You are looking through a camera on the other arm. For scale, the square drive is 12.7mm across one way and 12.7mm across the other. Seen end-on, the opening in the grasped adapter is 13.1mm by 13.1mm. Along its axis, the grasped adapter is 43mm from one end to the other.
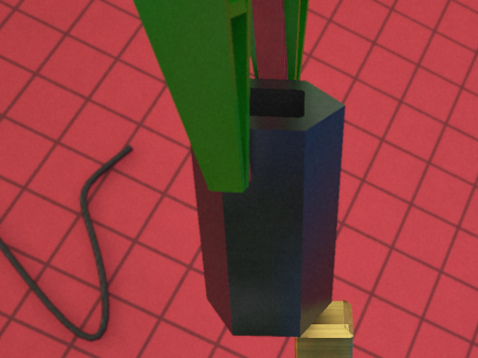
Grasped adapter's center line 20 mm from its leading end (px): (268,221)
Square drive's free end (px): (323,312)
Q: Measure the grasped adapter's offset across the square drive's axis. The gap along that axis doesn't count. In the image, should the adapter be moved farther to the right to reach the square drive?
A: Yes
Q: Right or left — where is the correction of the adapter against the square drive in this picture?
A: Right
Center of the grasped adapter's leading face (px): (269,301)
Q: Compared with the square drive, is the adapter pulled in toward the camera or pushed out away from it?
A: Pushed out
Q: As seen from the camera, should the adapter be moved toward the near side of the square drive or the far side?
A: near
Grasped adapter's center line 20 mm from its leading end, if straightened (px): (264,217)
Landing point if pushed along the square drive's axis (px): (270,311)
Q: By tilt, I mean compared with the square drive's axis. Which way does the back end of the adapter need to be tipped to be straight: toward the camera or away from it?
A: The back end needs to be tipped away from the camera.
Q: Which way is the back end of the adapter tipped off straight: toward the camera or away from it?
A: The back end is tipped toward the camera.
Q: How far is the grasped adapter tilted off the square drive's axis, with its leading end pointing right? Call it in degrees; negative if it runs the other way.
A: -2
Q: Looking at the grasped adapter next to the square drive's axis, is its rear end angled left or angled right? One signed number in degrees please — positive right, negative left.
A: 2
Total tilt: 4 degrees
